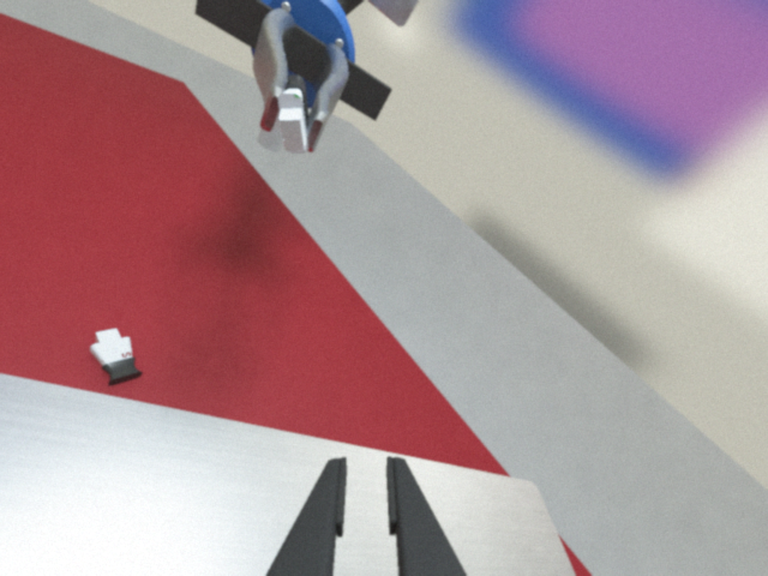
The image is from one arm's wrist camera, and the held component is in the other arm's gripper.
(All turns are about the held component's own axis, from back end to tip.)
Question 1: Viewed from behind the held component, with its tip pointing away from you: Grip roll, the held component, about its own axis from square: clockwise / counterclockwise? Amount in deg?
clockwise, 29°
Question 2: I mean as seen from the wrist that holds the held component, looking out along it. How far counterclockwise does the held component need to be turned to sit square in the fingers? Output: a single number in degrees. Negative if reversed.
29
